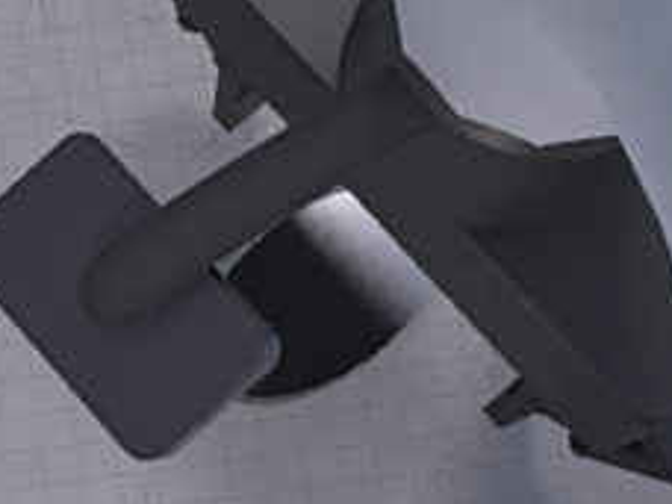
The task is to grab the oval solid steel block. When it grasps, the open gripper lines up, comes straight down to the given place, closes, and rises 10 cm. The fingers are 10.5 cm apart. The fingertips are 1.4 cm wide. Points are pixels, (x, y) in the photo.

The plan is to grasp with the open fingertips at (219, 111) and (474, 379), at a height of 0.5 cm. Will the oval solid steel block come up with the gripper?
Yes
